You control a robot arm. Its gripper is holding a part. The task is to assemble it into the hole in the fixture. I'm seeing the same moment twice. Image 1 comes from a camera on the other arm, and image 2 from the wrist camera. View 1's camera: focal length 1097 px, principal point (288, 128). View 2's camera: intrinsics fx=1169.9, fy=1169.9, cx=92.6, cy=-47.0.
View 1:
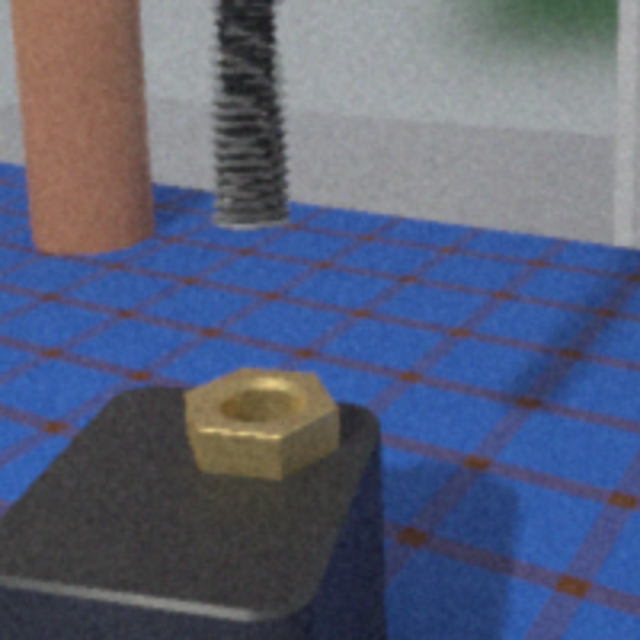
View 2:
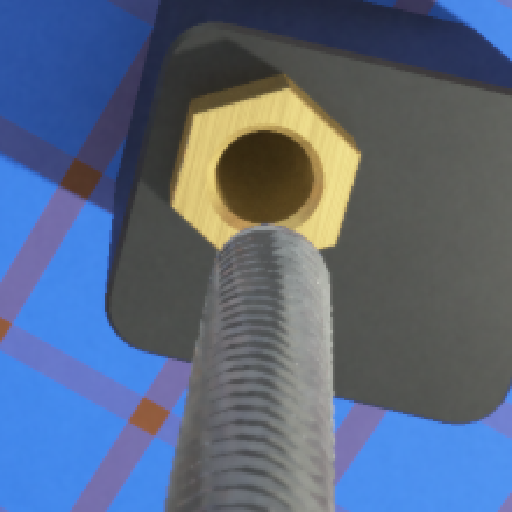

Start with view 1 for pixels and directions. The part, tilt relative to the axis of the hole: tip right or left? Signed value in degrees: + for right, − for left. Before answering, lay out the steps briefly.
Tip at (252, 223)
50 mm back along its center line: (245, 21)
If it were straight, that would be at (241, 22)
The difference has a component of 4.4 px right
At about 4.15 px/mm, that's 4.4 / 4.15 = 1.1 mm
Its back end leans asin(1.1 / 50) = 1° that way, so its tip points left
Answer: -1

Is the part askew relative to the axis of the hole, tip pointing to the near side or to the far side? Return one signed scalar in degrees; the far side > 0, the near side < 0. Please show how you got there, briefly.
If it were straight, the part would be seen about 73° from end-on
It's seen about 80° from end-on
Its back end leans 80 - 73 = 7° to the far side, so its tip points to the near side
Answer: -7

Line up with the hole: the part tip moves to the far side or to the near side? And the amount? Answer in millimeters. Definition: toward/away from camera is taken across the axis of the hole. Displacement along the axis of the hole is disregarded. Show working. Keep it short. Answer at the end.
View 1: tip at (252, 223), hole at (259, 399)
View 2: tip at (270, 277), hole at (264, 181)
Let g be the gap along the axis, d the offset away from view 1's camera, and s the offset to the right in view 1
s ≈ 0.4 mm
In view 1 it looks 42.3 mm out along the axis: 0.9 g + 0.44 d = 42.3
In view 2 it looks -3.1 mm across the axis (right is positive): -0.99 d + 0.17 s = -3.1
Solving: g = 45.4 mm, d = 3.2 mm
Answer: near side, 3.2 mm

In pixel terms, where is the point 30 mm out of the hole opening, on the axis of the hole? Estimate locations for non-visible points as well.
(253, 287)

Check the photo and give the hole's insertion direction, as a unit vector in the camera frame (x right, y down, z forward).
[0.04, 0.98, 0.22]

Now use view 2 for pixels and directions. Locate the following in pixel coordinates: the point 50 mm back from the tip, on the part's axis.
(255, 445)

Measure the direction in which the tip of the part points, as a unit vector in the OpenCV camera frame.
[0.18, -0.16, 0.97]

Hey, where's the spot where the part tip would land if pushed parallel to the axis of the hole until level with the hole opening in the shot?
(249, 180)

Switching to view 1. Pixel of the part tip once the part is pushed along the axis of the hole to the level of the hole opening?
(261, 393)

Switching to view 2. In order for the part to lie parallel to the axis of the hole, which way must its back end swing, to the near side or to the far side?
far side

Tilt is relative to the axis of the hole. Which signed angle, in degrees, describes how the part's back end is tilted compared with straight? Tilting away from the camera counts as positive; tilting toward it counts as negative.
-2°
